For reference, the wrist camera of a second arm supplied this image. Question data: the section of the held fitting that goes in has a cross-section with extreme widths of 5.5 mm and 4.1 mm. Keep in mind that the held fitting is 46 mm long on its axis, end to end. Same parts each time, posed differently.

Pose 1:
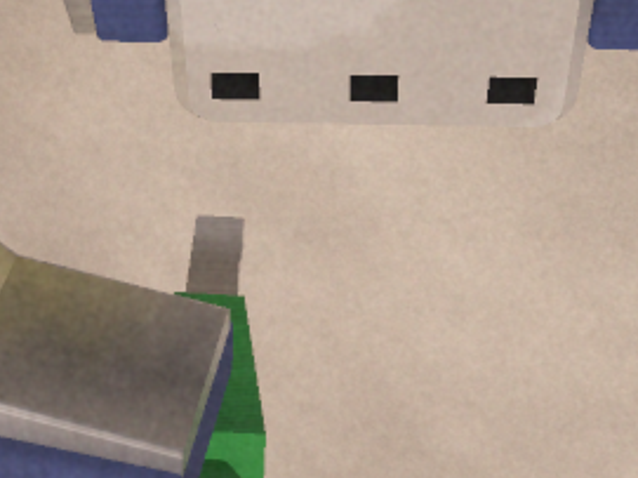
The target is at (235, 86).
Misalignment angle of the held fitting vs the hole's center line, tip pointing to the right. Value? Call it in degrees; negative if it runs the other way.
1

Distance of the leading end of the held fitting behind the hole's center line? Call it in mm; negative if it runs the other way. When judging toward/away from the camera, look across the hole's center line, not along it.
3

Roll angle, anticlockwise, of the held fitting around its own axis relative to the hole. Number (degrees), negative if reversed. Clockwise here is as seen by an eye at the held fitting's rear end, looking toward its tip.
-3
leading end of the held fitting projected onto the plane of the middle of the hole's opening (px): (234, 101)

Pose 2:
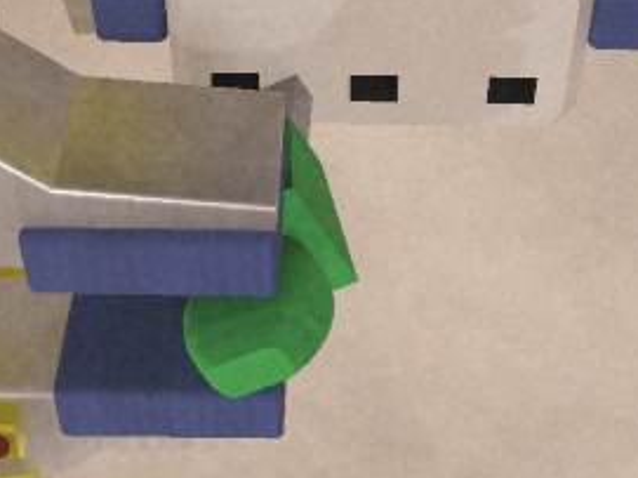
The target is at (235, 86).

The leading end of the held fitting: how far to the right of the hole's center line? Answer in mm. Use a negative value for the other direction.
6

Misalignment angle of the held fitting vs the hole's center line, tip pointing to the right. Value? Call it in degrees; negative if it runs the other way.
2

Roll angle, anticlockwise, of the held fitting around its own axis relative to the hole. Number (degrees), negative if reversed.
29

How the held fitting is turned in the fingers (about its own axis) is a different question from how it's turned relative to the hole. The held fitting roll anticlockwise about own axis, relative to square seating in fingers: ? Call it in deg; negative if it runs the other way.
29
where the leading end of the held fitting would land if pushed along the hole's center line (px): (286, 89)

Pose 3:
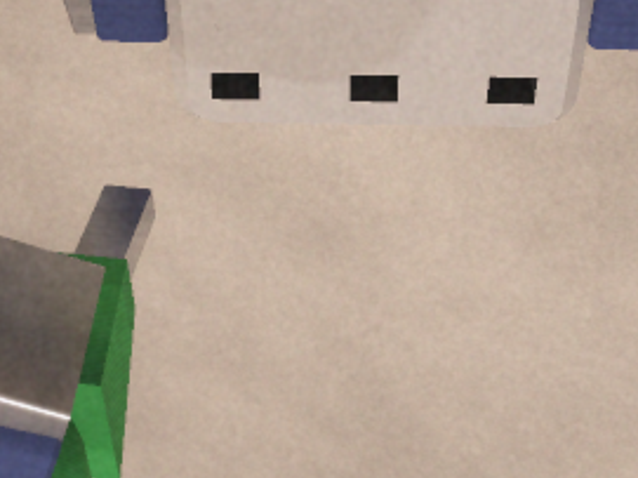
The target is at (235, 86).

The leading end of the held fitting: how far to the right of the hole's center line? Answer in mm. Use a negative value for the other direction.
-10

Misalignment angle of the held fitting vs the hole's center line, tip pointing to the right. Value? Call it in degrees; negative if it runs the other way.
10

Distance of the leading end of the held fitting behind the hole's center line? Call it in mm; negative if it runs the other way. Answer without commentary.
-1

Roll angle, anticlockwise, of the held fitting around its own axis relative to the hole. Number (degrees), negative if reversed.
3
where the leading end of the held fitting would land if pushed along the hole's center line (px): (154, 67)

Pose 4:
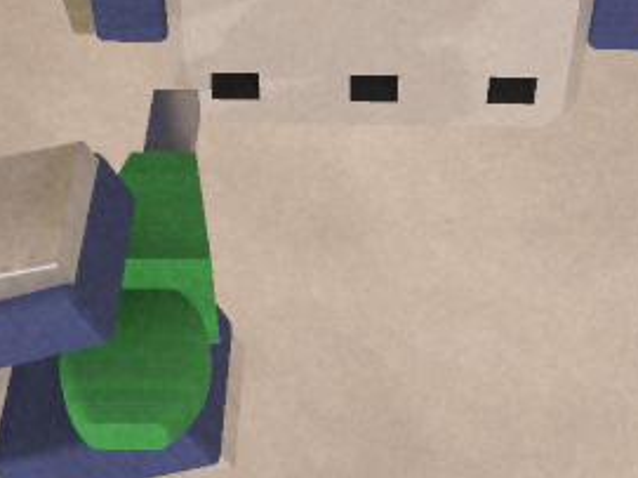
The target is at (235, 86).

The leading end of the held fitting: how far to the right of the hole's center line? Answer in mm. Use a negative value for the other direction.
-7

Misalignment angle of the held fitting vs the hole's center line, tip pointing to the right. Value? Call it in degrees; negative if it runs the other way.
0

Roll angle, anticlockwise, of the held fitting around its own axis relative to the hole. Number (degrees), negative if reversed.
1

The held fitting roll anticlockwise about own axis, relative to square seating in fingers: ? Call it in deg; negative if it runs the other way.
-22
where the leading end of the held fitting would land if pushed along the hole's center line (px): (180, 84)

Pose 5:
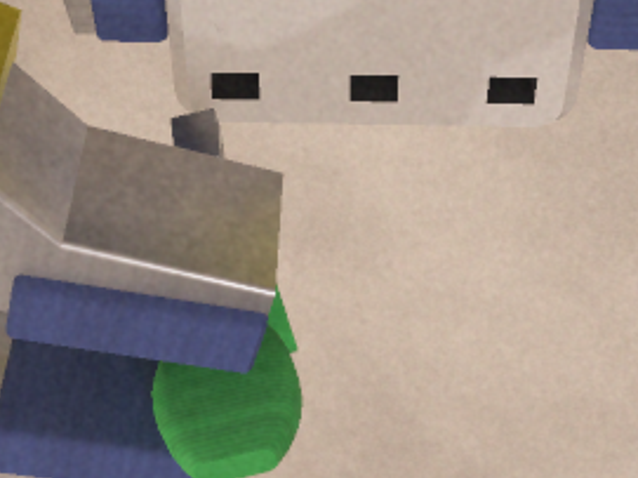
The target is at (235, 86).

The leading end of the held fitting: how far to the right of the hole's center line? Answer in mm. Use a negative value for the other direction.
-4

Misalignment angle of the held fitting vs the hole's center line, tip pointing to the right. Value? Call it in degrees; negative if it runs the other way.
-11

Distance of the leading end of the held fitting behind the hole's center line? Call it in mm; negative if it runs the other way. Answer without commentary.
3

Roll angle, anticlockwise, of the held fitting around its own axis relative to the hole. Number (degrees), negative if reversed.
9

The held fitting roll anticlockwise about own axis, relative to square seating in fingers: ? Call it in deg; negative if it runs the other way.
23
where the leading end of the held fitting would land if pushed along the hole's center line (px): (199, 96)

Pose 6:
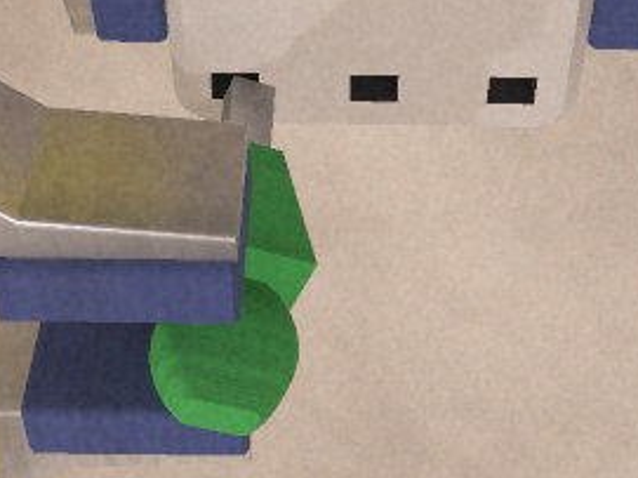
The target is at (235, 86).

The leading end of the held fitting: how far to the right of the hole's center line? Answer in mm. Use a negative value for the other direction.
2

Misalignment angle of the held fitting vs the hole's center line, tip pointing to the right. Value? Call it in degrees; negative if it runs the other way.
0

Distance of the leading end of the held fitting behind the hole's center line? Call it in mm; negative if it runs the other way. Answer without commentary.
0

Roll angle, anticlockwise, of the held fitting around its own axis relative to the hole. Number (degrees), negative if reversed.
-21

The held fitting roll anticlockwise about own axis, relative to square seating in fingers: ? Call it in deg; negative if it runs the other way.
-21
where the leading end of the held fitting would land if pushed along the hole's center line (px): (249, 90)

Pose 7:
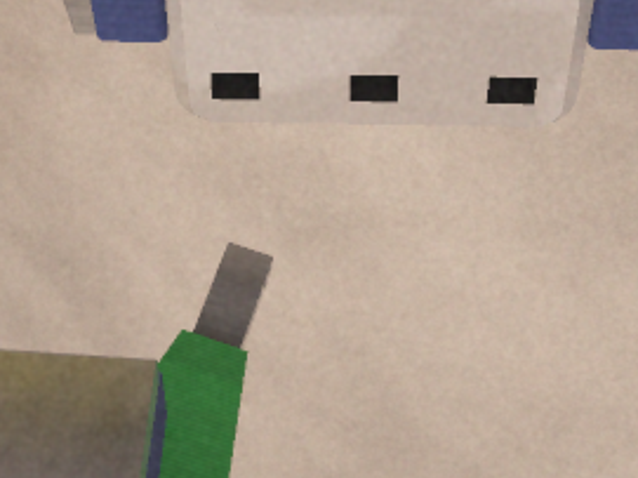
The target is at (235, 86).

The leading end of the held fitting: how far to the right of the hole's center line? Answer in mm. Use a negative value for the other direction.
4

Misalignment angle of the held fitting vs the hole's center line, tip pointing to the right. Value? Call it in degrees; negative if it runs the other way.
15

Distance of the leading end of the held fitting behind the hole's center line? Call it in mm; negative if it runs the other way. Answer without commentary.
4

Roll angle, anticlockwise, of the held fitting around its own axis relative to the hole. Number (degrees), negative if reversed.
-8
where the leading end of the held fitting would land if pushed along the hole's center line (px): (262, 112)

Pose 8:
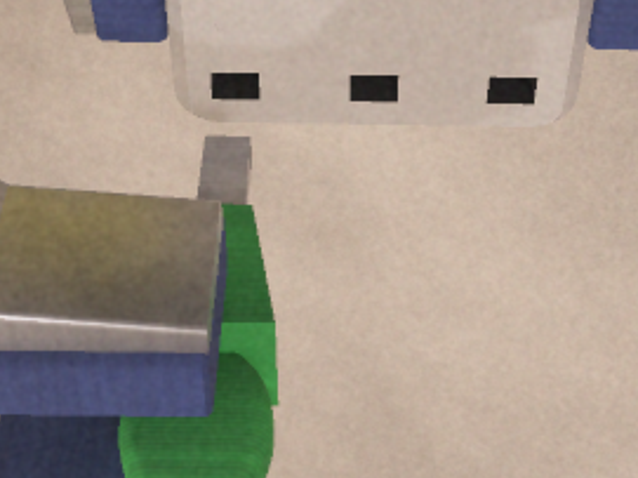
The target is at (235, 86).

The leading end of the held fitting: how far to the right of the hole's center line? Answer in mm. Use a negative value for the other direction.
0

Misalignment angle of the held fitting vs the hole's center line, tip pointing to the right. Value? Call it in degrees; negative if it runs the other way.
0

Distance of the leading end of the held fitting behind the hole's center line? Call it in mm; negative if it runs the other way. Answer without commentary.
0

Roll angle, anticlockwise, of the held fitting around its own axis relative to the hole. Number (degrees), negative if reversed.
0

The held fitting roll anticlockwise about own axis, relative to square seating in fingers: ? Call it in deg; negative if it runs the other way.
0
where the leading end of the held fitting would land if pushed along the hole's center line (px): (235, 86)
